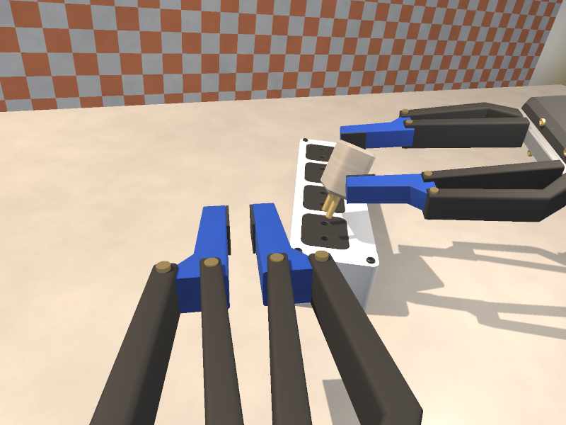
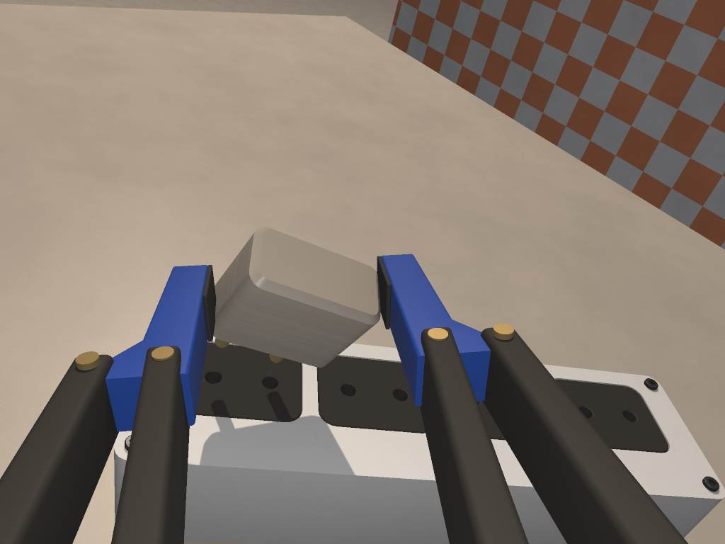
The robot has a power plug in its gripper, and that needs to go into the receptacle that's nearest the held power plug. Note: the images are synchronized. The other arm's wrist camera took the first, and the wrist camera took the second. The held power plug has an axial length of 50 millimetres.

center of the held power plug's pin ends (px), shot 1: (326, 214)
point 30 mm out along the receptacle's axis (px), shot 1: (331, 192)
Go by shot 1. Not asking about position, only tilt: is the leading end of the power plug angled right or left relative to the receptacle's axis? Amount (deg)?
left, 13°
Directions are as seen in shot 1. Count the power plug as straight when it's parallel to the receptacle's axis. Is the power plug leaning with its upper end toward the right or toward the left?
Its upper end is leaning toward the right.
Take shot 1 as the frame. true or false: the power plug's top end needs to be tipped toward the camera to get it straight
true
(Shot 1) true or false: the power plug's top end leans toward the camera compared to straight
false
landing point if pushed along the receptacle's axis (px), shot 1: (323, 229)
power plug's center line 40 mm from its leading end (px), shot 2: (305, 290)
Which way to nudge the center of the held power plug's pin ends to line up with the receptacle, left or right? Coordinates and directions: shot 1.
right
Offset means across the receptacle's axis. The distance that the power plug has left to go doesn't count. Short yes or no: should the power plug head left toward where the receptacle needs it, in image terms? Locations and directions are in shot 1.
No
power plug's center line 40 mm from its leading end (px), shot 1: (350, 160)
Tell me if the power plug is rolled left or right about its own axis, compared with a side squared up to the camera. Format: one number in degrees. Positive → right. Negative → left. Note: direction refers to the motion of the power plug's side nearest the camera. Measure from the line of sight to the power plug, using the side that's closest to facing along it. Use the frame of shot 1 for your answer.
+13
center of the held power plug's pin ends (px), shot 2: (248, 350)
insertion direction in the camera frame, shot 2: [-0.23, 0.78, 0.58]
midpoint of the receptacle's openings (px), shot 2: (242, 379)
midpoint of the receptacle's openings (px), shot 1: (324, 230)
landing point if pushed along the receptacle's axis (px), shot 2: (243, 376)
